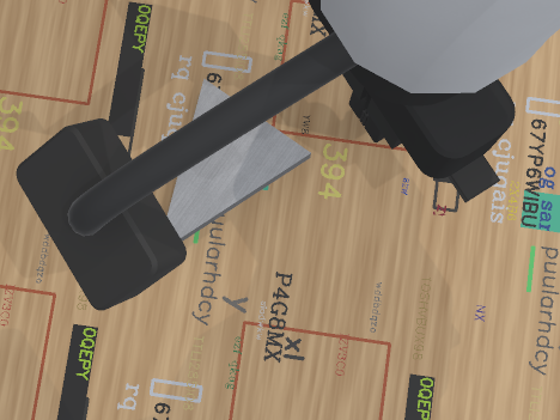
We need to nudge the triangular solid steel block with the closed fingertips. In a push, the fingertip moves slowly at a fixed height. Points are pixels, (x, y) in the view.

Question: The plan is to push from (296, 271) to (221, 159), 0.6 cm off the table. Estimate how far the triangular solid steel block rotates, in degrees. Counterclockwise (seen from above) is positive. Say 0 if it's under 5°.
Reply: 0
